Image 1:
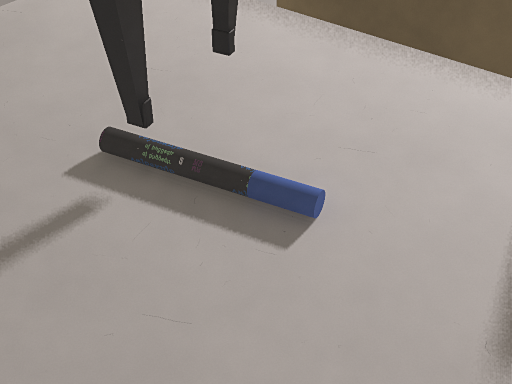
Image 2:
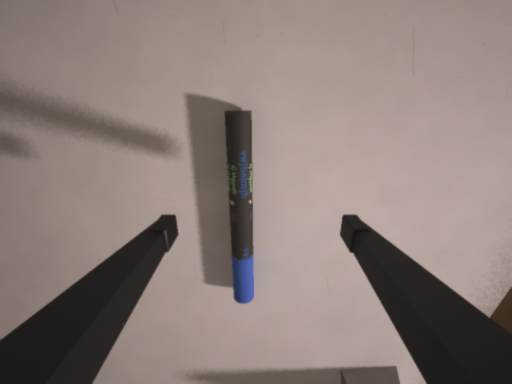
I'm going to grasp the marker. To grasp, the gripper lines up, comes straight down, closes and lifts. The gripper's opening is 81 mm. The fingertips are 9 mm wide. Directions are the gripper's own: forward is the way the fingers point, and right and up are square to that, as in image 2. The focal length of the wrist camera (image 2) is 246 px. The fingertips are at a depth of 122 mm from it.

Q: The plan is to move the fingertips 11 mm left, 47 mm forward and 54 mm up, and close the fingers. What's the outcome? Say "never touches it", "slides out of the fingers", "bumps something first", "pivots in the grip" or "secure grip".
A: secure grip

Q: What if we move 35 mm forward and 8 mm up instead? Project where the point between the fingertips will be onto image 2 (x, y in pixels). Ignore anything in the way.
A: [258, 185]
